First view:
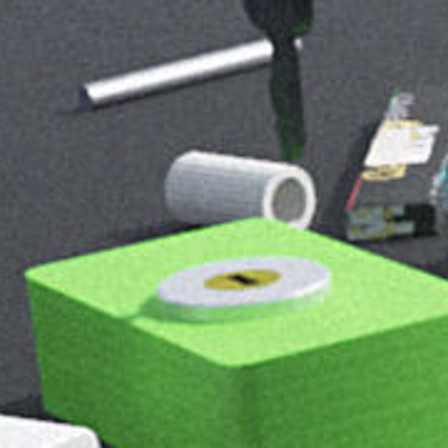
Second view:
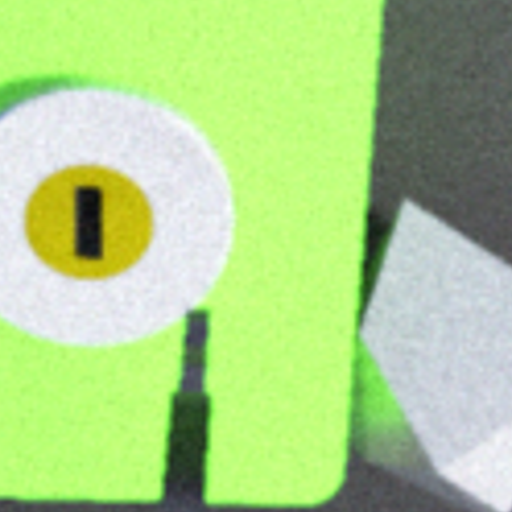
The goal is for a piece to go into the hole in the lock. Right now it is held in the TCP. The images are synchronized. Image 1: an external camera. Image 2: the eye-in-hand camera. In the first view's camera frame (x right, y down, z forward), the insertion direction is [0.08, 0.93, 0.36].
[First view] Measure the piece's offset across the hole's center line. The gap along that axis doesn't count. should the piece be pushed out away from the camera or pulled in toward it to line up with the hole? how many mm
pulled in toward the camera, 5.3 mm

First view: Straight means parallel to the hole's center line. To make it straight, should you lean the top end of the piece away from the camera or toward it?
away

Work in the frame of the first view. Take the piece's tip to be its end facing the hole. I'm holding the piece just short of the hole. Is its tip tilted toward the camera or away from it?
Away from the camera.

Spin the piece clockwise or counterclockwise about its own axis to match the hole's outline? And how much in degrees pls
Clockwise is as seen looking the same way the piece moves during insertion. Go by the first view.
Counterclockwise, 2 degrees

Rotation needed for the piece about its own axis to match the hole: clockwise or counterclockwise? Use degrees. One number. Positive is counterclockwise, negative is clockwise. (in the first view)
2

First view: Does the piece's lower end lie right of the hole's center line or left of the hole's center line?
Right

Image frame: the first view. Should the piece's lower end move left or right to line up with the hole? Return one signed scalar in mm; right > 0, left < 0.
-10.8

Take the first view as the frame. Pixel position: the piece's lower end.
[291, 158]

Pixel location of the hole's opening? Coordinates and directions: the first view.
[242, 280]

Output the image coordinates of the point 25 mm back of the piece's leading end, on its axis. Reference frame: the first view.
[277, 18]

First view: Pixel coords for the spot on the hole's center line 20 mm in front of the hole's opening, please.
[230, 168]

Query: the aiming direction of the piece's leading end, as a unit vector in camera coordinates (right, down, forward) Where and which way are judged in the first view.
[0.07, 0.91, 0.42]

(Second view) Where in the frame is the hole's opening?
[89, 222]

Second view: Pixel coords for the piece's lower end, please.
[197, 318]

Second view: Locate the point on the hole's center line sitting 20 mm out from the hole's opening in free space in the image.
[73, 316]

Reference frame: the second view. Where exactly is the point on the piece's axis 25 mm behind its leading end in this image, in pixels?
[184, 480]

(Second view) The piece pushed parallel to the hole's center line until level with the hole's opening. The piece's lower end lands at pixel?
[201, 227]

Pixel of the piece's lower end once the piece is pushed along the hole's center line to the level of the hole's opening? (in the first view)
[302, 266]

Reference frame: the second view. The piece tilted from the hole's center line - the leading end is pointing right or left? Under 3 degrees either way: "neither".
neither

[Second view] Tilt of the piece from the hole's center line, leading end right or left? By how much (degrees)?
Right, 1 degree
